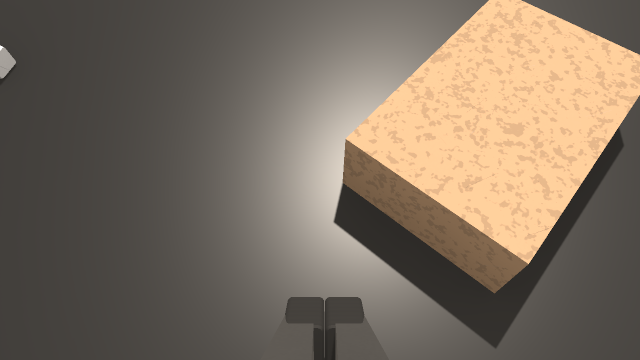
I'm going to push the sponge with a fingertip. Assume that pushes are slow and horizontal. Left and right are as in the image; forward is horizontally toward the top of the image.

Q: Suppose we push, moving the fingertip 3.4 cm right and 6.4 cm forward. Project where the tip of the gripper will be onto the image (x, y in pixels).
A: [423, 138]

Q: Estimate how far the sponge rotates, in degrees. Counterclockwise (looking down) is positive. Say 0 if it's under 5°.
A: -14
